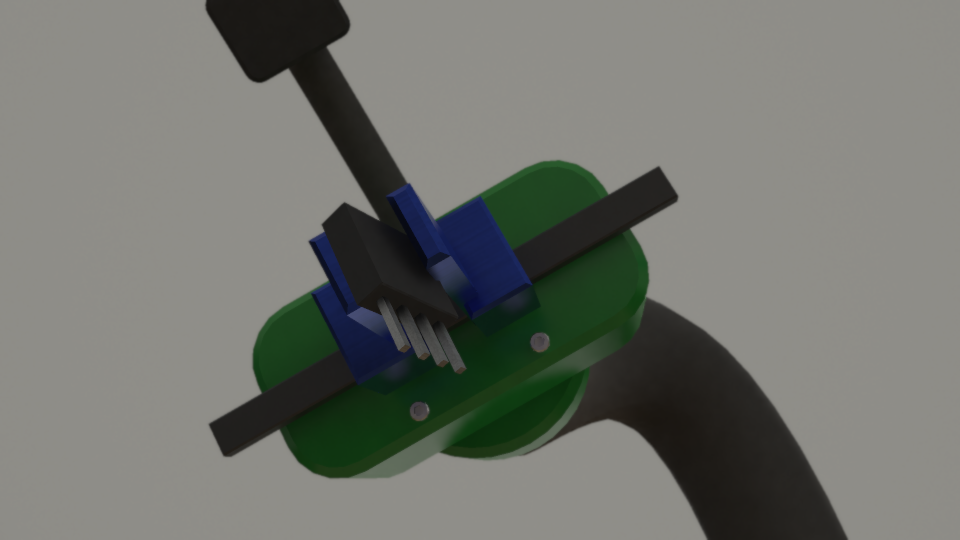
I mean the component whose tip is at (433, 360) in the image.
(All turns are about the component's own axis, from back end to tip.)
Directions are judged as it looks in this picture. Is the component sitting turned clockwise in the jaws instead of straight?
no

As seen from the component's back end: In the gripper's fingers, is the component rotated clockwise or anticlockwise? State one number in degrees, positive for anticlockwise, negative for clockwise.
-20

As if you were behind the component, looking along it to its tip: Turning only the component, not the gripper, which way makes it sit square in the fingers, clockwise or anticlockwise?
anticlockwise

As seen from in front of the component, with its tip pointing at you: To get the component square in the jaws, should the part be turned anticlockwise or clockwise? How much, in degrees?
clockwise, 20 degrees
